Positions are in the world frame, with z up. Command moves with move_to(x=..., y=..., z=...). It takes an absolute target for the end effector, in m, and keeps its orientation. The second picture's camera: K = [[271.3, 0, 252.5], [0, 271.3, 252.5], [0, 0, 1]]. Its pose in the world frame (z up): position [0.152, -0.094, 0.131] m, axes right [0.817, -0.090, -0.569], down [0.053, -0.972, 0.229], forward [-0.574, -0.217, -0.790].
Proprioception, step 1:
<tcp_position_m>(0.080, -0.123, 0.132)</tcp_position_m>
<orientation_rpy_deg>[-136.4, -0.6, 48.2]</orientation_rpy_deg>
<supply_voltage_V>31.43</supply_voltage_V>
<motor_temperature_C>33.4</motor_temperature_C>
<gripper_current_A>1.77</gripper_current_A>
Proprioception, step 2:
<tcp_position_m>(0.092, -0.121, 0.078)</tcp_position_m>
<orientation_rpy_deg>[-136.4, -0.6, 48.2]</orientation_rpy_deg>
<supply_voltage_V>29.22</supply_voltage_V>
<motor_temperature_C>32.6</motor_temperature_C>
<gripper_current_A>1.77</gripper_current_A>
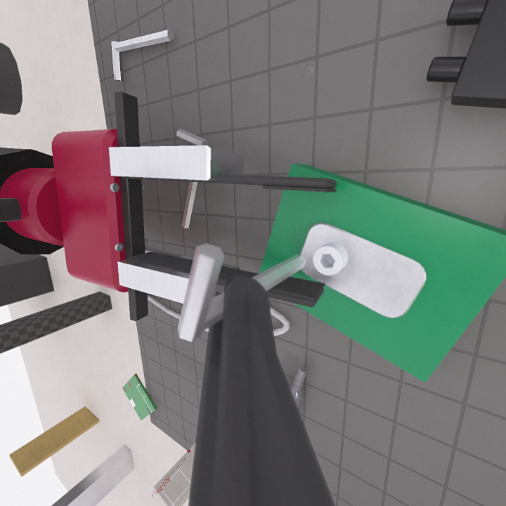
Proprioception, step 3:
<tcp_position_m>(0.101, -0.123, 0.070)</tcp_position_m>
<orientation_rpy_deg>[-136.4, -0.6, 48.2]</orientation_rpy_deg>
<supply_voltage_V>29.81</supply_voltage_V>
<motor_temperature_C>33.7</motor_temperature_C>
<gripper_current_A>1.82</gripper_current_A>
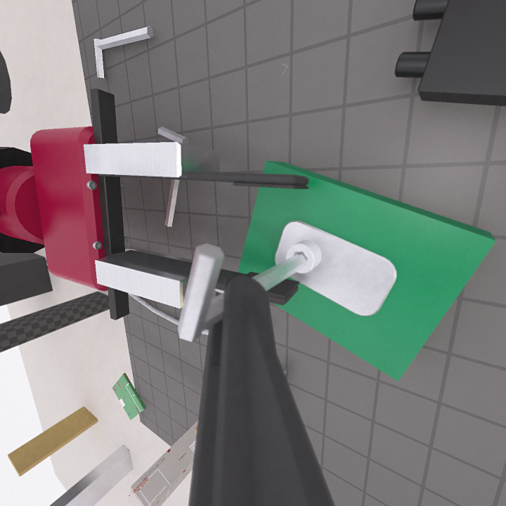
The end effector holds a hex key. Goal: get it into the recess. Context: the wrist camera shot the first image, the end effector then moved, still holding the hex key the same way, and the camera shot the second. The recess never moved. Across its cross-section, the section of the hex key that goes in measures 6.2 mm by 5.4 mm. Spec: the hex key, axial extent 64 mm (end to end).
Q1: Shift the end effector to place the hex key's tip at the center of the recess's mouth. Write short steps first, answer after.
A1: Now at (0.101, -0.123, 0.070)
Move by (-0.002, 0.000, -0.003)
x: 0.101 - 0.002 = 0.099
y: -0.123 + 0.000 = -0.123
z: 0.070 - 0.003 = 0.067
Final answer: move_to(x=0.099, y=-0.123, z=0.067)
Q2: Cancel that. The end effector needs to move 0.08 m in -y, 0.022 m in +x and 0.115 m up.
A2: move_to(x=0.123, y=-0.203, z=0.185)
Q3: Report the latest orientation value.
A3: [-136.4, -0.6, 48.2]
